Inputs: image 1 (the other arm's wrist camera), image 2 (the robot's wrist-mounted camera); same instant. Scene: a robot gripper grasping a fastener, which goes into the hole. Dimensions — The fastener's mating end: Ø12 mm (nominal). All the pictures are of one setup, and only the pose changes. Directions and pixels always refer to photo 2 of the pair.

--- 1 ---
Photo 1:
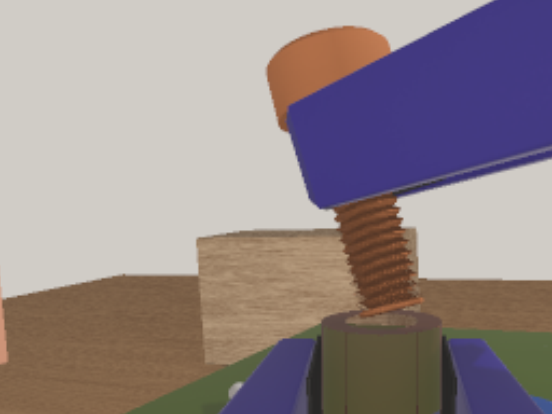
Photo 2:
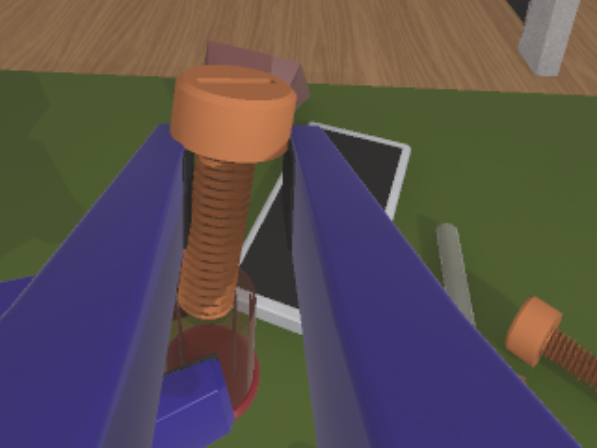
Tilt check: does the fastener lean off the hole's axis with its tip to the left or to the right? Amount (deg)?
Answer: 9 degrees left
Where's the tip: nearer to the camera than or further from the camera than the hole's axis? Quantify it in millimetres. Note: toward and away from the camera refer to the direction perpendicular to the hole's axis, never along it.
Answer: 2 mm nearer

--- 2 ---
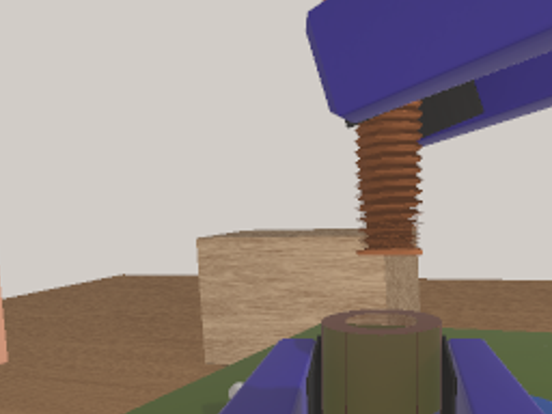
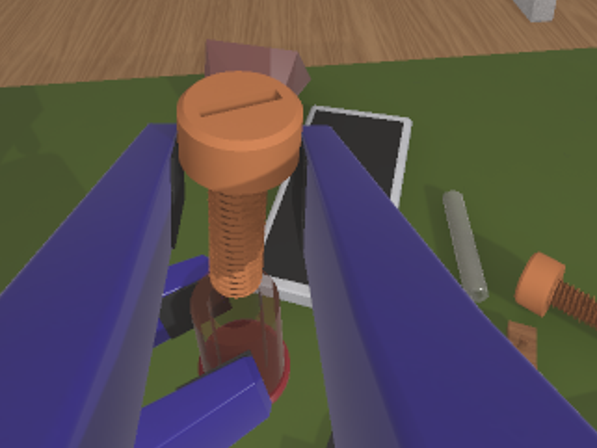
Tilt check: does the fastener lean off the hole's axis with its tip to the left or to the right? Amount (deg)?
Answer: 6 degrees left
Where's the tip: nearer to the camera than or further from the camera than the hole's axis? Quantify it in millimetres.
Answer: 1 mm nearer

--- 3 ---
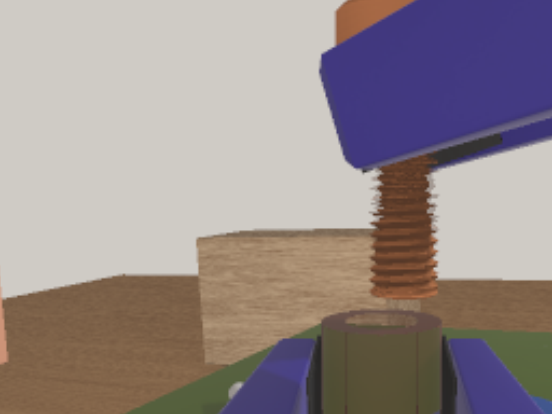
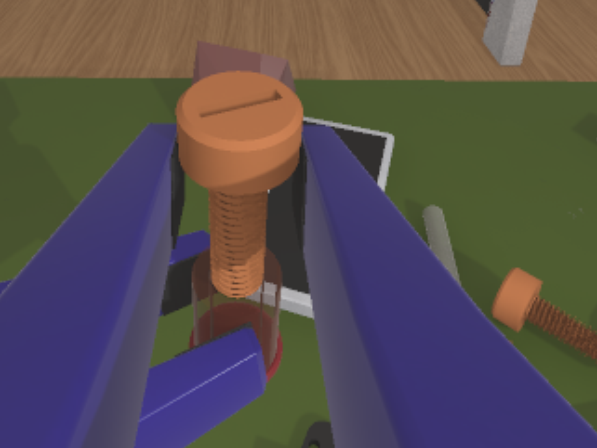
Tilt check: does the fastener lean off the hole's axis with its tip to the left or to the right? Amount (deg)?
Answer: 0 degrees
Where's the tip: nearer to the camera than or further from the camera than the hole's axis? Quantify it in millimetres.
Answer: 4 mm nearer

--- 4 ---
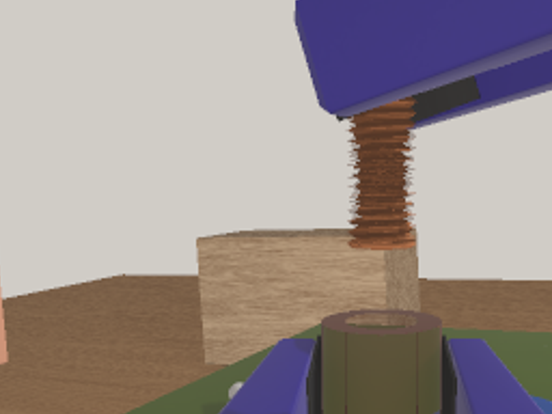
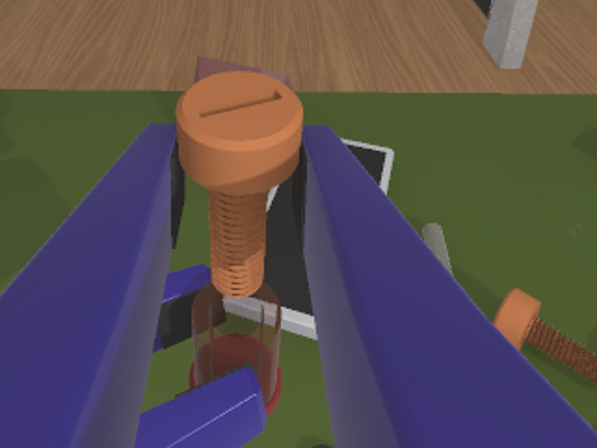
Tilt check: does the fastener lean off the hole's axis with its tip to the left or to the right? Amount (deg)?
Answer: 0 degrees
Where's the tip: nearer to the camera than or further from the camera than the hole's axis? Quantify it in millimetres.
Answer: 0 mm

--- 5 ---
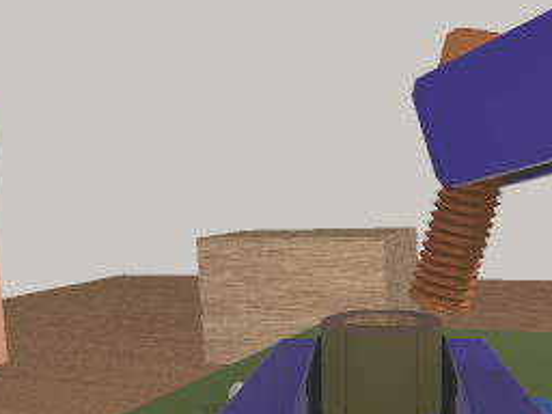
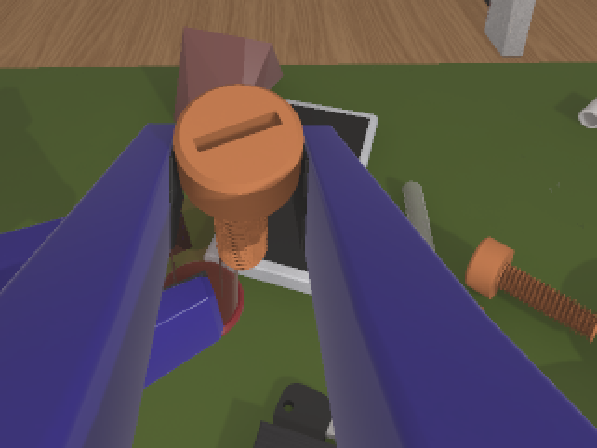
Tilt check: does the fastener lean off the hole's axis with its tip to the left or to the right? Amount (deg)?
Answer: 2 degrees right
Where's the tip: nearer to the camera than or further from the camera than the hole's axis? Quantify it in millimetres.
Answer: 7 mm nearer

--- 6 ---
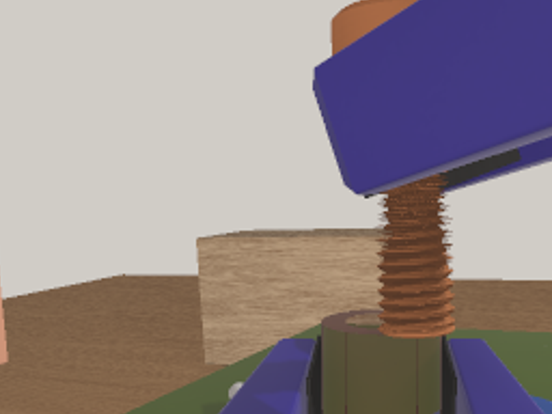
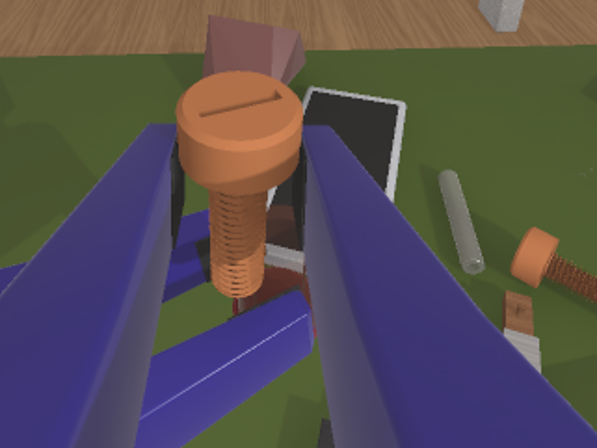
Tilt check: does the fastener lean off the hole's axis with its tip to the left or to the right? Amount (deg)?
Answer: 1 degree left
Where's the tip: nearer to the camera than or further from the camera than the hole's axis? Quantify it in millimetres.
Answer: 11 mm nearer
